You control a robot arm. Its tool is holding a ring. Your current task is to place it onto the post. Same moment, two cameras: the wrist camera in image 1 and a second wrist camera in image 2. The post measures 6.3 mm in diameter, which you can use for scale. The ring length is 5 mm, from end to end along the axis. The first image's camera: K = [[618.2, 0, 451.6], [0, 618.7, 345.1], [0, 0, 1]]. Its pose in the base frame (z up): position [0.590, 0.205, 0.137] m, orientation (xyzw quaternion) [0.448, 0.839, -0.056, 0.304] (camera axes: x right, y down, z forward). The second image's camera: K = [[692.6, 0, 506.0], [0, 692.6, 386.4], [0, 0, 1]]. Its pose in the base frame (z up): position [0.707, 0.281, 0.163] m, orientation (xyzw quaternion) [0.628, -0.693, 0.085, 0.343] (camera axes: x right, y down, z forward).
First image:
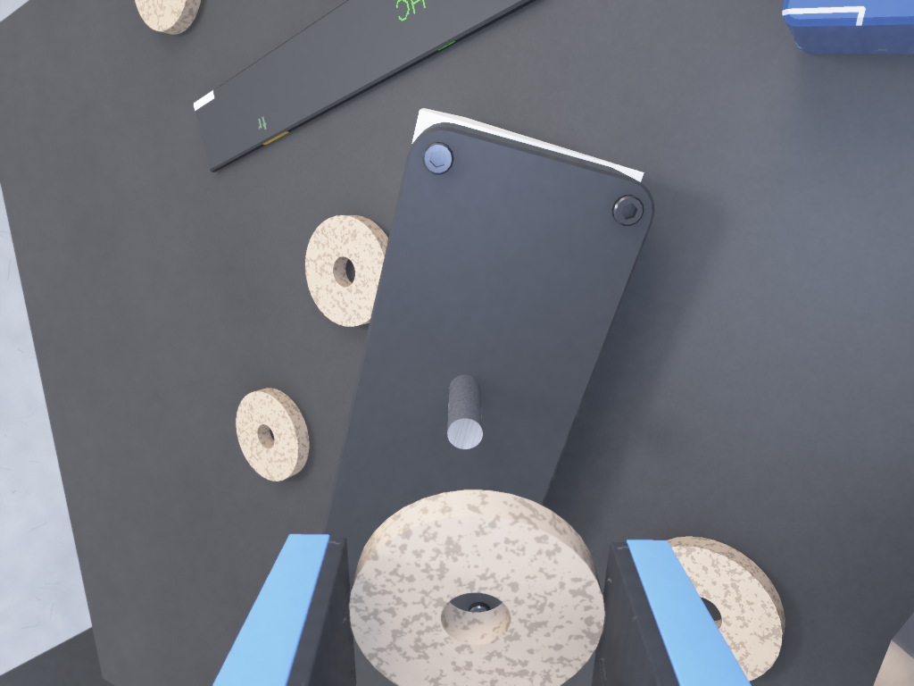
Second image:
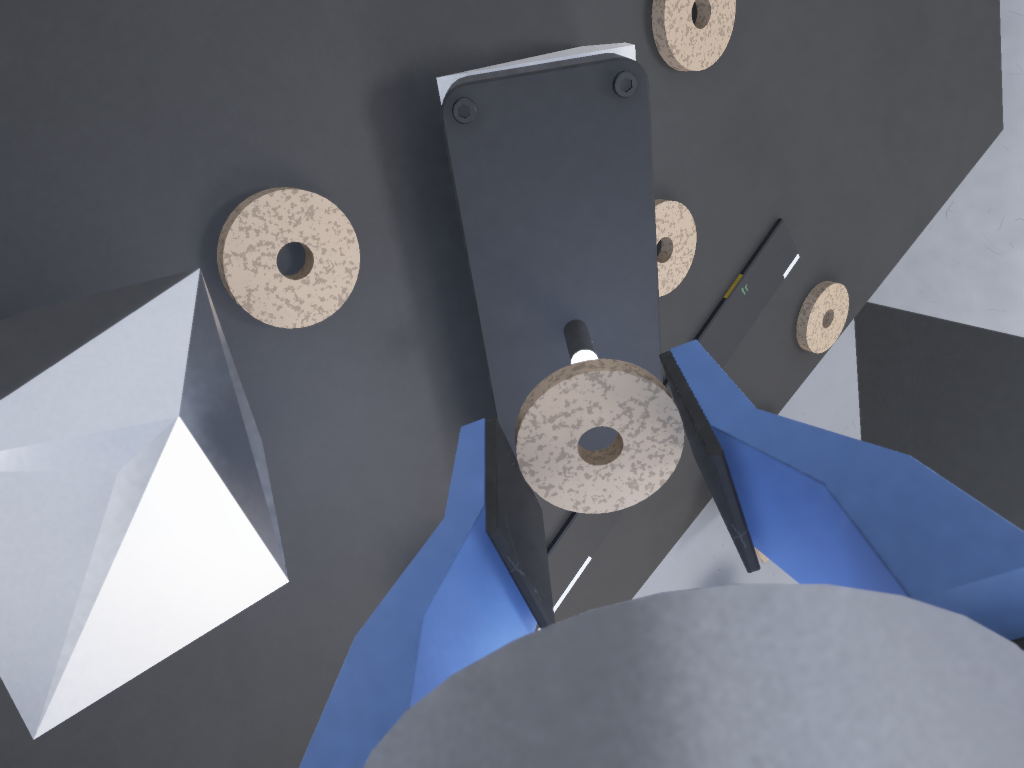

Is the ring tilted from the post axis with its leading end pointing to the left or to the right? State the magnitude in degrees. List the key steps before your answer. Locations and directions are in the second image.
Leading end at x=596, y=431
10 mm back along its center line: x=604, y=460
If it were straight, that would be at x=604, y=461
The difference has a component of 0.9 px to the right
At about 5.64 px/mm, that's 0.9 / 5.64 = 0.2 mm
Its back end leans asin(0.2 / 10) = 1° that way, so its leading end points to the left
Answer: Left, 1°

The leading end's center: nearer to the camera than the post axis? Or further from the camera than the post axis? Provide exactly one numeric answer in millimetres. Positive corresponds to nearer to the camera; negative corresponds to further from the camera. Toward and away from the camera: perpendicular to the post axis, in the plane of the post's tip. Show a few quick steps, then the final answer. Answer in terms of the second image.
The second image: leading end at x=596, y=431, post at x=584, y=362
The first image: leading end at x=475, y=587, post at x=465, y=433
Let g be the gap along the axis, d the offset away from the second image's camera, and s the offset to the right in the second image
s ≈ -1.6 mm
In the second image it looks 13.4 mm out along the axis: 0.46 g + 0.89 d + 0.01 s = 13.4
In the first image it looks 19.7 mm out along the axis: 0.51 g - 0.85 d - 0.11 s = 19.7
Solving: g = 34.1 mm, d = -2.5 mm
Answer: 2.5

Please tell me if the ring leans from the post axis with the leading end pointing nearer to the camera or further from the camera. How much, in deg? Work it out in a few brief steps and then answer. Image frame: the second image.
Leading end at x=596, y=431
10 mm back along its center line: x=604, y=460
If it were straight, that would be at x=604, y=461
The difference has a component of 0.7 px nearer to the camera
At about 4.59 px/mm, that's 0.7 / 4.59 = 0.2 mm
Its back end leans asin(0.2 / 10) = 1° that way, so its leading end points further from the camera
Answer: Further, 1°

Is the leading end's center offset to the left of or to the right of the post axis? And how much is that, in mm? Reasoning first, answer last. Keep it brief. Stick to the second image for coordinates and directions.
Leading end at x=596, y=431, post at x=584, y=362
Gap along the axis ≈ 34.0 mm
Pushed straight on, it lands at x=575, y=354
Its miss has a component of 7.0 px to the left
Scale that way ≈ 4.28 px/mm
Offset = 7.0 / 4.28 = 1.6 mm
Answer: Left, 1.6 mm

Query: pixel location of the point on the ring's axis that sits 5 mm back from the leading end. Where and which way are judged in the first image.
x=475, y=618

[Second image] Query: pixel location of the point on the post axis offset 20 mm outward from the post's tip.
x=596, y=404

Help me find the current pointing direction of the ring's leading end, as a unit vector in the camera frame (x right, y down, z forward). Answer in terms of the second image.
[-0.04, -0.46, 0.89]

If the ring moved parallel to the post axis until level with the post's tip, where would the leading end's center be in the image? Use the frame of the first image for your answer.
x=472, y=447

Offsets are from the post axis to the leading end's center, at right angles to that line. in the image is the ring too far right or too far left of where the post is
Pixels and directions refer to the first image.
too far right

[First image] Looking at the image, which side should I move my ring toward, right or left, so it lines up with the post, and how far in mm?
Left, 1.3 mm
